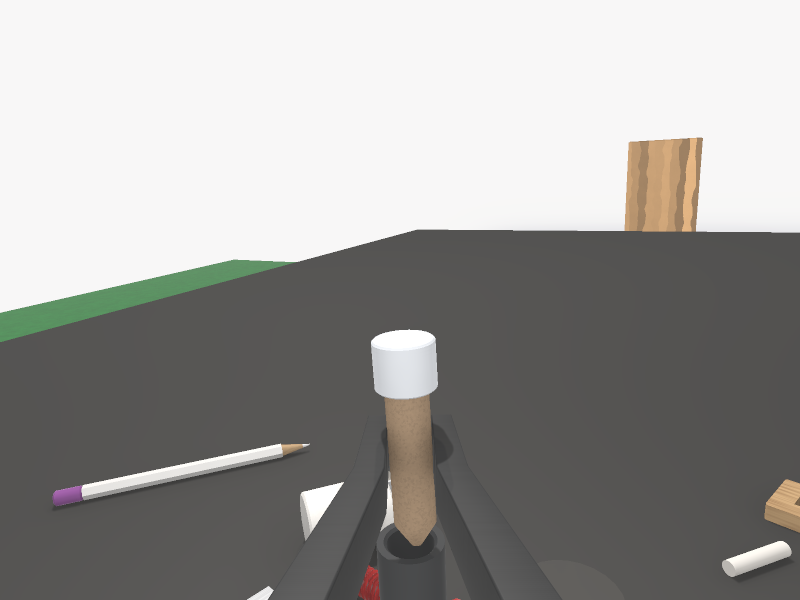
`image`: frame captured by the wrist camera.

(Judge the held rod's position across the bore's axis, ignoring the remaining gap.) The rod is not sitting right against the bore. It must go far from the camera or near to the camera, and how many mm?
Far from the camera, by 3.2 mm.
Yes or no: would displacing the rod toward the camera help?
No
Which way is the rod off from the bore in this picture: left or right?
right
